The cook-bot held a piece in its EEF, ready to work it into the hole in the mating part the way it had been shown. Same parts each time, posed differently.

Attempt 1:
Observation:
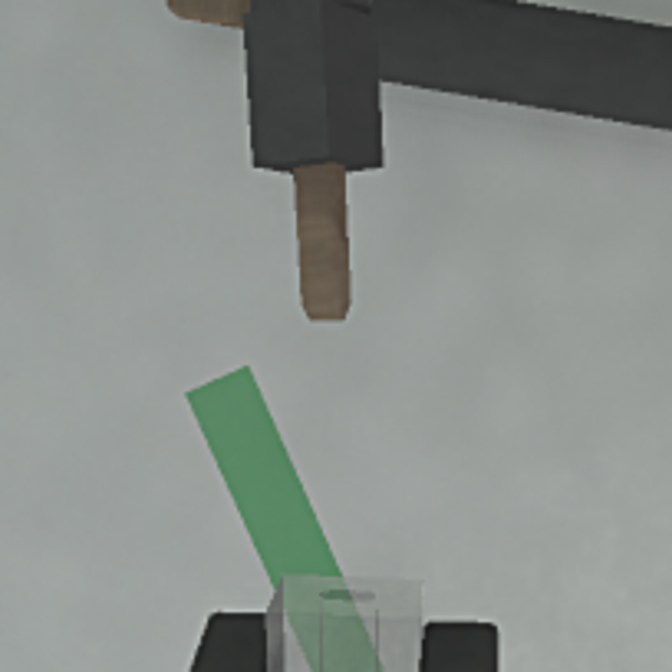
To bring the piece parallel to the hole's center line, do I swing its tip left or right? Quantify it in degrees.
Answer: 3.3 degrees left
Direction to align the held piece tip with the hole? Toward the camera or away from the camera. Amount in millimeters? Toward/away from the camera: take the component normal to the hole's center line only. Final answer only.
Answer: 1.1 mm away
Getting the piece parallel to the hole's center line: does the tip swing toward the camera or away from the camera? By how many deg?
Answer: 9.2 degrees away
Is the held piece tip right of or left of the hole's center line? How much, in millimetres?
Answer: 2.1 mm left
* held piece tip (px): [327, 320]
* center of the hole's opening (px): [348, 595]

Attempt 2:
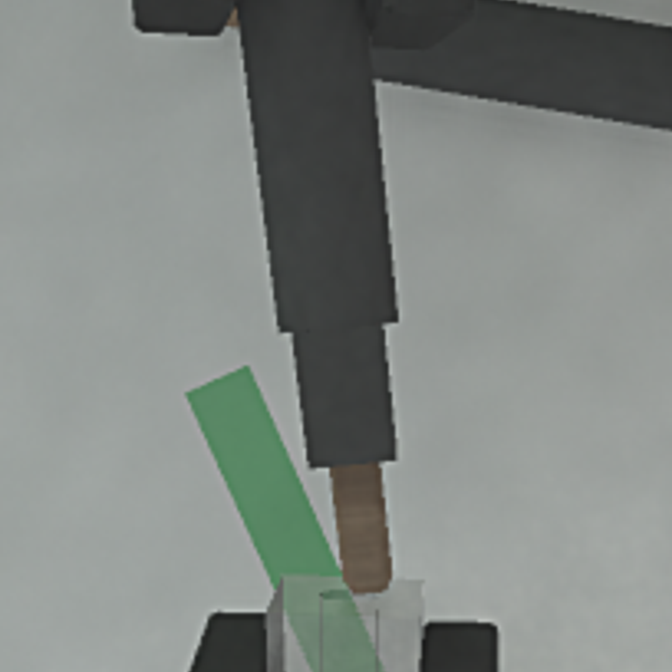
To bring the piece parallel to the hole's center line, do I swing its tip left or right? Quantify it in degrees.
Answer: 7.1 degrees left
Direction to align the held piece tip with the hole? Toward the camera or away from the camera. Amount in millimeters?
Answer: 0.1 mm toward
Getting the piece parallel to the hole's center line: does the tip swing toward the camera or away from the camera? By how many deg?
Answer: 5.4 degrees away
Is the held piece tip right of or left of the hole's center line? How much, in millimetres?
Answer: 2.1 mm right
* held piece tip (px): [369, 591]
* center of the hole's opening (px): [348, 595]

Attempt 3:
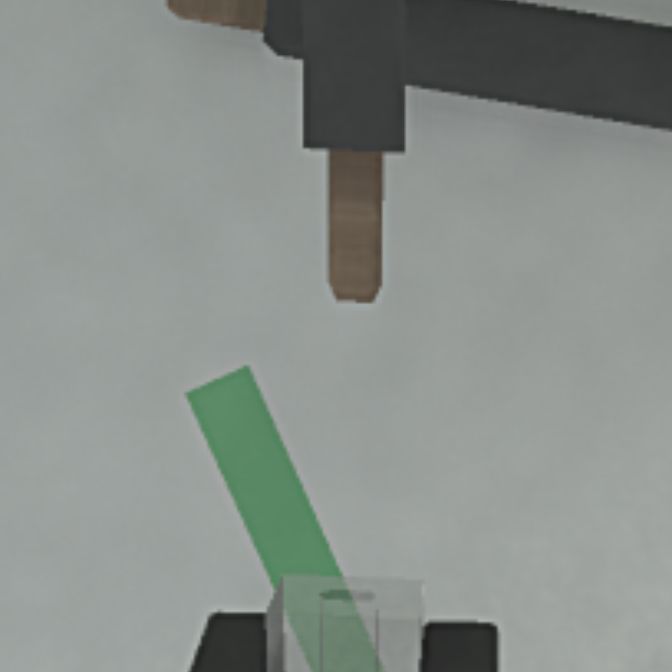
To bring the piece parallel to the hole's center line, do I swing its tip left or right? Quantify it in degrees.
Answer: 0.2 degrees left
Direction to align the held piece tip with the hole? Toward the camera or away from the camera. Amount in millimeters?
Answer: 3.7 mm toward
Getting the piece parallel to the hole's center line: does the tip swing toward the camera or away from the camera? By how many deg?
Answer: 0.5 degrees away
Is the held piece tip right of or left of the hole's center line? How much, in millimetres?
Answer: 0.4 mm right
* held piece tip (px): [355, 301]
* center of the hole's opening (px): [348, 595]

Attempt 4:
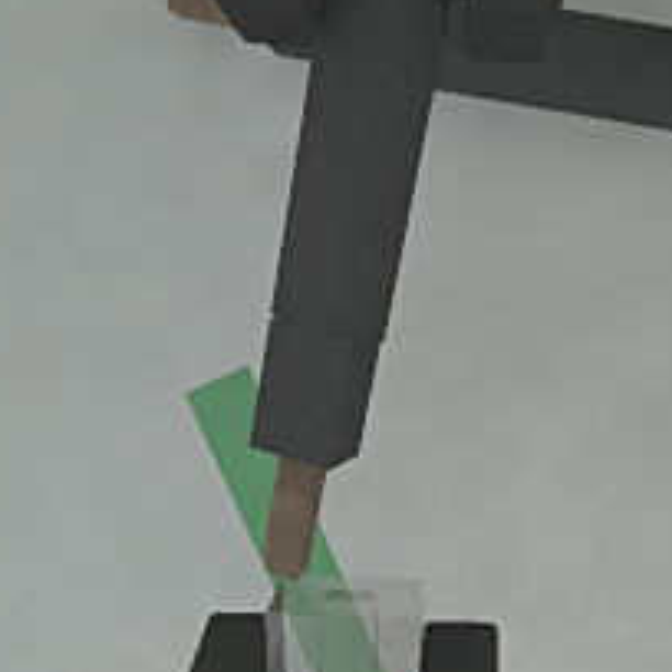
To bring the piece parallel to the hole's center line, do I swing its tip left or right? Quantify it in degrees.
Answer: 10.2 degrees right
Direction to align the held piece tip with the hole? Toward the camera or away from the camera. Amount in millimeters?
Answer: 5.4 mm toward
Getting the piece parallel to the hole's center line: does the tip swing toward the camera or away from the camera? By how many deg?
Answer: 3.4 degrees toward
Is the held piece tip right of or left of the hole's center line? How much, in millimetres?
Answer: 6.7 mm left
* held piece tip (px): [283, 574]
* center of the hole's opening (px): [348, 595]

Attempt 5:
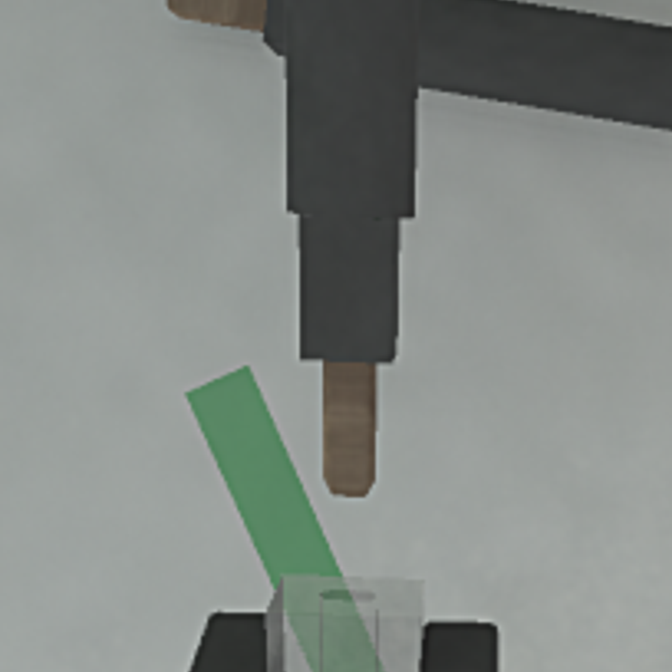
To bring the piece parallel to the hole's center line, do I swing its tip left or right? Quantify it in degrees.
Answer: 0.0 degrees
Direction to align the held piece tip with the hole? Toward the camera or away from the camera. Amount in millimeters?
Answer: 0.0 mm
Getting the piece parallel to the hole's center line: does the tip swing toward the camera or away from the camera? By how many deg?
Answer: 0.0 degrees
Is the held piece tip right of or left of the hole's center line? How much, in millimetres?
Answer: 0.0 mm
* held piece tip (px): [349, 494]
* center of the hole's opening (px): [348, 595]

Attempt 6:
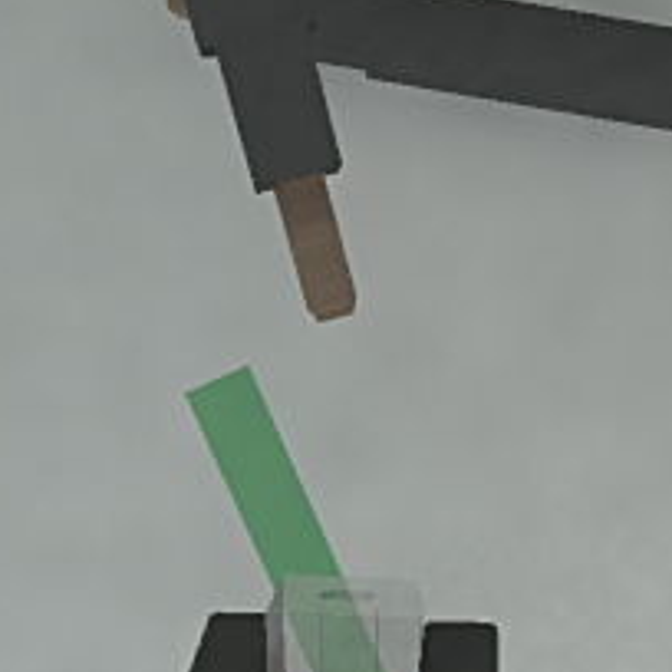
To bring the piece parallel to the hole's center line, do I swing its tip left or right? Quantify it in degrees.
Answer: 16.2 degrees left
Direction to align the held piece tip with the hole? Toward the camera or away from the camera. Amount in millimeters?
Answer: 8.2 mm toward
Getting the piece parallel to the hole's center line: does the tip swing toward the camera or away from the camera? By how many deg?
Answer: 6.0 degrees away
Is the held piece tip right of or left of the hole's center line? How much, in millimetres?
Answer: 1.3 mm left
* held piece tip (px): [336, 318]
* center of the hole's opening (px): [348, 595]
